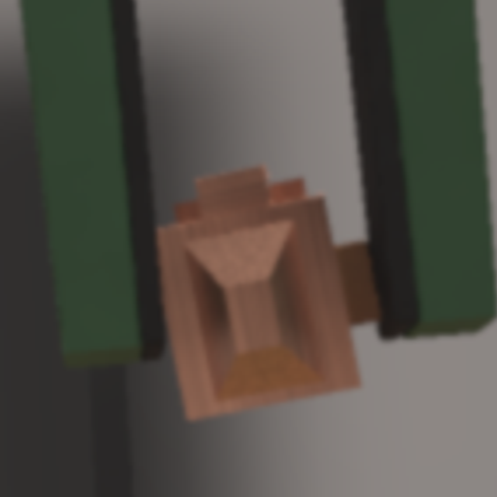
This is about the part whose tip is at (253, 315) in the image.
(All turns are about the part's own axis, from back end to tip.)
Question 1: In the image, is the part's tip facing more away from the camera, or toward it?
toward
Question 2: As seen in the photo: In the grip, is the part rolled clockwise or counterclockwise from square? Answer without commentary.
counterclockwise
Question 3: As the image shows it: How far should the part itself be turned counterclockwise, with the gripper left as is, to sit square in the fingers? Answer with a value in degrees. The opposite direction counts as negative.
-7
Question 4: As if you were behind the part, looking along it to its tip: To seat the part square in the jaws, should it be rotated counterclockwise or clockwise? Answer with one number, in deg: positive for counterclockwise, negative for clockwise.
7
